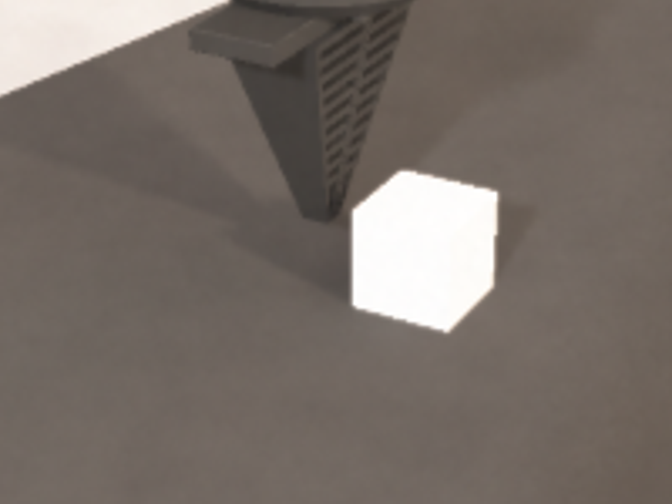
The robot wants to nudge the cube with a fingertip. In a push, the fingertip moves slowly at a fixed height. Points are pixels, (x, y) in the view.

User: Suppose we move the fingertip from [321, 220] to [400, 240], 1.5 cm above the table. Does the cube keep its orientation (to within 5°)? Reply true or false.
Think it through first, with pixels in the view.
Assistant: In the view, it goes mostly right.
The center of mass is at [424, 249].
The push's line passes through the center of mass.
Pushing right, through the center of mass, slides it with almost no turn.
Answer: true
